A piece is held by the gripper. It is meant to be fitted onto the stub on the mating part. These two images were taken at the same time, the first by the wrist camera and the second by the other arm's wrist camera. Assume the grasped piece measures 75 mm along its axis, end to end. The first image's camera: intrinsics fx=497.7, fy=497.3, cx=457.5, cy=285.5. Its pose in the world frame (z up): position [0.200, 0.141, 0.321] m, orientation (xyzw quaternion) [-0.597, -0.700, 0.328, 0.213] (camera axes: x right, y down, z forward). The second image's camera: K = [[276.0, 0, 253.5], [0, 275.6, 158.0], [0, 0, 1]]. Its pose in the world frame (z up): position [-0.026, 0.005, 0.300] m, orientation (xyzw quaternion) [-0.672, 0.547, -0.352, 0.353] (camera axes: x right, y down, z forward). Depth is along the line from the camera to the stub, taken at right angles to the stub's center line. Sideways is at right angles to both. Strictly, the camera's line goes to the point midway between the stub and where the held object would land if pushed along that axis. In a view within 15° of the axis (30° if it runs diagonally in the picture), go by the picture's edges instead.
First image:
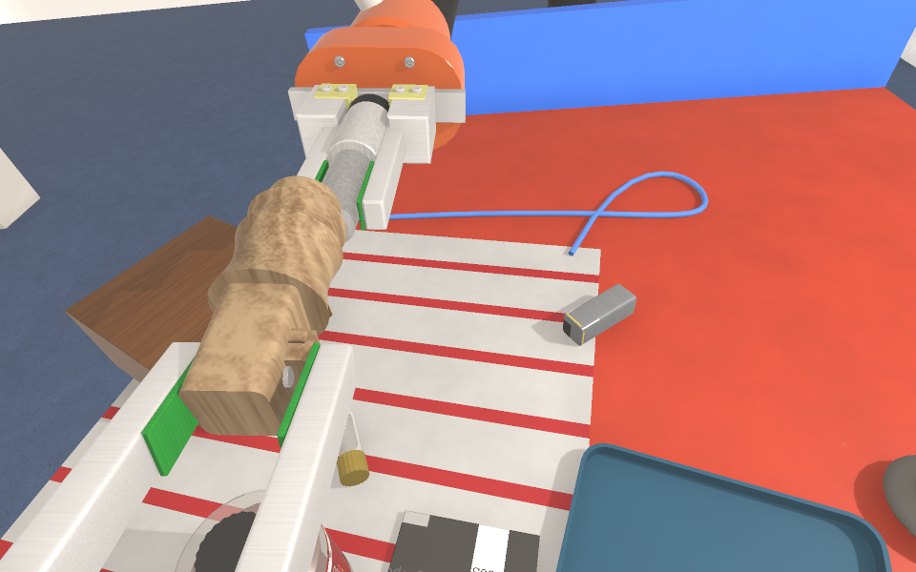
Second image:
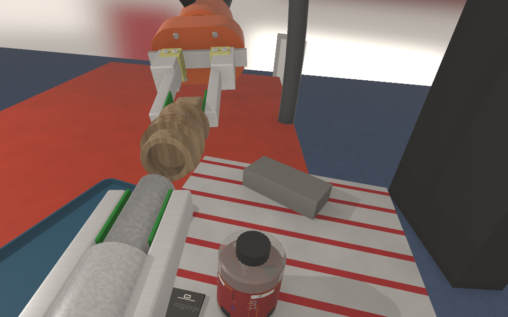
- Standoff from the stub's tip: 4.1 mm
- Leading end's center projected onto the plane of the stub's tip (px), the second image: [163, 165]
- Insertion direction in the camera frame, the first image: [0.04, -0.68, 0.73]
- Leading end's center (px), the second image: [165, 160]
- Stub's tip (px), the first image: [329, 228]
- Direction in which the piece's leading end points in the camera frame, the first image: [0.01, -0.74, 0.68]
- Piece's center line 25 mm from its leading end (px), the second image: [177, 139]

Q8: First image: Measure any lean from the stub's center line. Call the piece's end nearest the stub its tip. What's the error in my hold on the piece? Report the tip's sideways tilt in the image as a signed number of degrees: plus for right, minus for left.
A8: -4.1°

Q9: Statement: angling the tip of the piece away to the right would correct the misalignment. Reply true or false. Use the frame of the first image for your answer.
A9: true

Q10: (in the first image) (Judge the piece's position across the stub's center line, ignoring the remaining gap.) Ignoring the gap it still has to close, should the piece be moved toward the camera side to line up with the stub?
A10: No

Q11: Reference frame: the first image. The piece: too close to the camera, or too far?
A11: Too close
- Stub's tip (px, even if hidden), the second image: [157, 186]
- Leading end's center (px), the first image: [305, 205]

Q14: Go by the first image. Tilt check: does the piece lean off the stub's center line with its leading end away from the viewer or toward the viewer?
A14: Toward

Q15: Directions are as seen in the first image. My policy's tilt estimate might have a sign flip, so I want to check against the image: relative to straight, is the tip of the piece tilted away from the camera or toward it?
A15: The tip is tilted toward the camera.
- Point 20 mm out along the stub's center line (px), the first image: [314, 265]
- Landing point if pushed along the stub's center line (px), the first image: [308, 198]

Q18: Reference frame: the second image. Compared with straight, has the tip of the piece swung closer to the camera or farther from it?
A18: closer

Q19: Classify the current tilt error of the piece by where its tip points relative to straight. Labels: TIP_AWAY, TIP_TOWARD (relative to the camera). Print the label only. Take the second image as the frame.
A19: TIP_TOWARD
